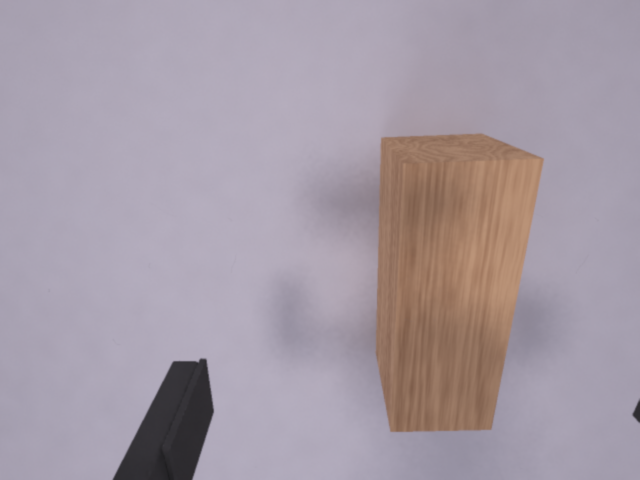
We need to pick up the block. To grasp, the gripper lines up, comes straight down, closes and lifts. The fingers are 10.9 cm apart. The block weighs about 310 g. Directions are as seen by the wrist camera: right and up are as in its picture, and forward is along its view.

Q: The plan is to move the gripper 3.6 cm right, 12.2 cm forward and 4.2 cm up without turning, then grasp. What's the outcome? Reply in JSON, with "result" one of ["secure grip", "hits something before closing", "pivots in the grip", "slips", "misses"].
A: {"result": "secure grip"}

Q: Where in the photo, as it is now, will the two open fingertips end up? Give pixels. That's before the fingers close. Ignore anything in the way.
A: (335, 231) and (527, 232)

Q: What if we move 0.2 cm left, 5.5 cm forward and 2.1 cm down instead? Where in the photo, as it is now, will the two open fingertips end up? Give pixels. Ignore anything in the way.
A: (244, 387) and (520, 389)

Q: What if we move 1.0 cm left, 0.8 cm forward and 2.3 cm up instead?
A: (184, 290) and (583, 293)
